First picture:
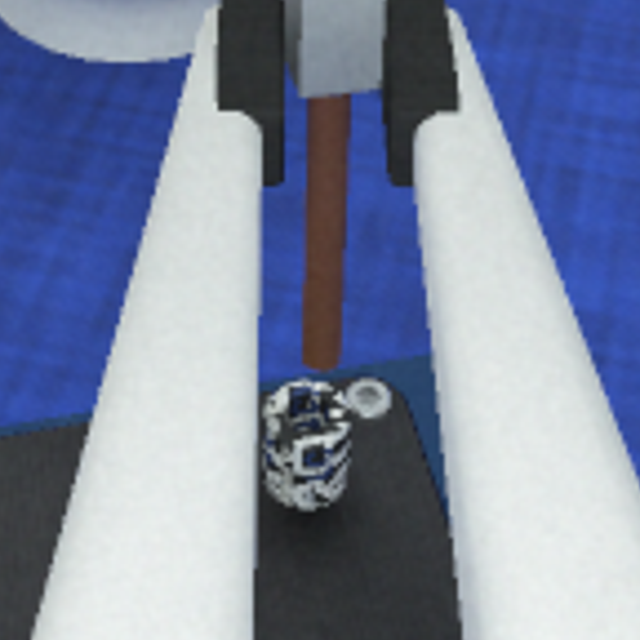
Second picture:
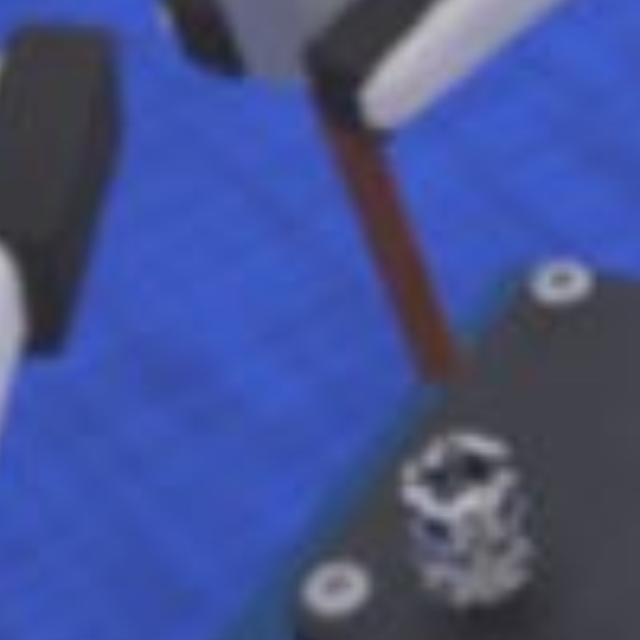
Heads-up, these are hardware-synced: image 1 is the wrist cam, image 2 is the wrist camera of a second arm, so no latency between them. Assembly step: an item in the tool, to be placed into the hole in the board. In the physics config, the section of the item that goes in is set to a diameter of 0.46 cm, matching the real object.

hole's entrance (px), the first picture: (307, 412)
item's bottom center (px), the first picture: (321, 359)
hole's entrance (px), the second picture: (457, 474)
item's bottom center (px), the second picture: (439, 365)
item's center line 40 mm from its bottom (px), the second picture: (320, 52)
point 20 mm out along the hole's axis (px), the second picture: (424, 317)
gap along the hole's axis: 12.1 mm
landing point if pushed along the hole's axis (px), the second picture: (459, 458)
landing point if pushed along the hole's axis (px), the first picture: (318, 423)
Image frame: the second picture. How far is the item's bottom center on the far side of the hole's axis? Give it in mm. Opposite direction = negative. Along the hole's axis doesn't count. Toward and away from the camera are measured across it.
2.1
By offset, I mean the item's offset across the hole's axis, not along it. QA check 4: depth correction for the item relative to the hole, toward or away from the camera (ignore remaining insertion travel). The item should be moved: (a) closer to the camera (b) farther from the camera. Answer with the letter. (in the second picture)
a
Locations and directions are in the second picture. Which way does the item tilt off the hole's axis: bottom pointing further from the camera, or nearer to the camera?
further
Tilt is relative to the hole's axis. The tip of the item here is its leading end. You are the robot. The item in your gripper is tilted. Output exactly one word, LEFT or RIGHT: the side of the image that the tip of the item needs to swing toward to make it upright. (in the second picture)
LEFT
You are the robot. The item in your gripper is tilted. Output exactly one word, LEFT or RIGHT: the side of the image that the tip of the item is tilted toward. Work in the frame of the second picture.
RIGHT
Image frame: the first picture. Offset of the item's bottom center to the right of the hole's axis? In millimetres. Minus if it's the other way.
1.4
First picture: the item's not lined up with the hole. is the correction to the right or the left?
to the left
